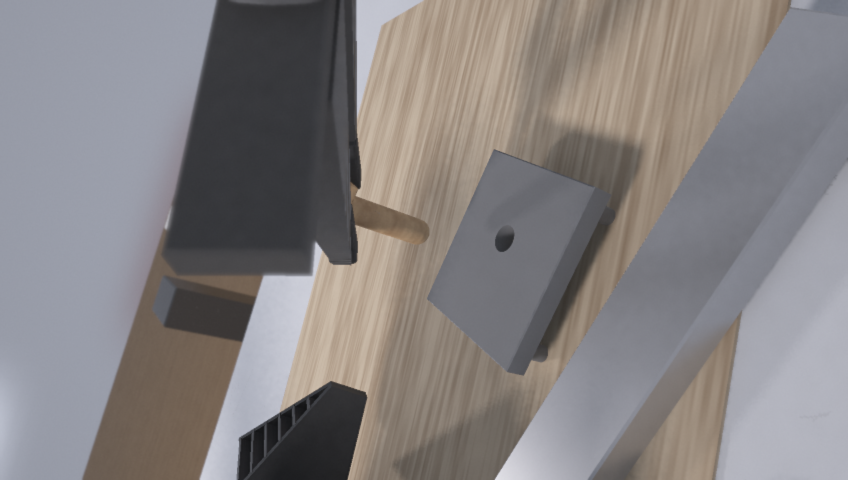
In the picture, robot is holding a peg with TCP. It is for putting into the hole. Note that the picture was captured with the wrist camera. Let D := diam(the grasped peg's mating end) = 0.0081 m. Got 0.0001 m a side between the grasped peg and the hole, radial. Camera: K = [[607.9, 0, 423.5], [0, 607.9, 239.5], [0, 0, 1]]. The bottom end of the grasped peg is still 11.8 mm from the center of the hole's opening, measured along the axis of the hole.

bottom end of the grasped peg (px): (427,235)
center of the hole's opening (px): (504,238)
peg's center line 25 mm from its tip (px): (358,211)
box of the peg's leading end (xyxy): [423, 229, 430, 240]
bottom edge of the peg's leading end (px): (425,240)
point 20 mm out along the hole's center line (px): (451,218)
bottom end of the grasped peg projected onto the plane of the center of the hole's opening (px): (456,245)
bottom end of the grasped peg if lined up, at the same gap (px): (473,227)

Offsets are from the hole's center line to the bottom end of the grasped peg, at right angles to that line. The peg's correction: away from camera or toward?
Toward the camera.
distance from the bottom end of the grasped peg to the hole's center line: 23 mm
